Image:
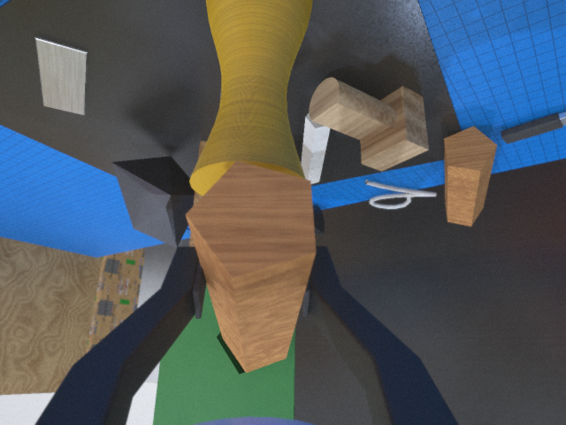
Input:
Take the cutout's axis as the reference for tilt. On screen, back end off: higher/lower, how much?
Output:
Higher, 11°
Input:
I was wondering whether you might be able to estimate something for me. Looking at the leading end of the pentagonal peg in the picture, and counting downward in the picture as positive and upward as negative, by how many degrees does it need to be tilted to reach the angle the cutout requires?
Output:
-11°
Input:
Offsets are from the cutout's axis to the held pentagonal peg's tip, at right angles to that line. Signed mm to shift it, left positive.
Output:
3 mm
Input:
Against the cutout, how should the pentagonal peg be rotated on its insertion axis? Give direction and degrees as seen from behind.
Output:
Clockwise 2°
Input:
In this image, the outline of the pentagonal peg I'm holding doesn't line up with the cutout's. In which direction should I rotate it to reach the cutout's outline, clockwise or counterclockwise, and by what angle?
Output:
Clockwise, 2°.
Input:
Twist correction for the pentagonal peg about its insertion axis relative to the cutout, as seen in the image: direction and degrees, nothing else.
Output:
clockwise 2°
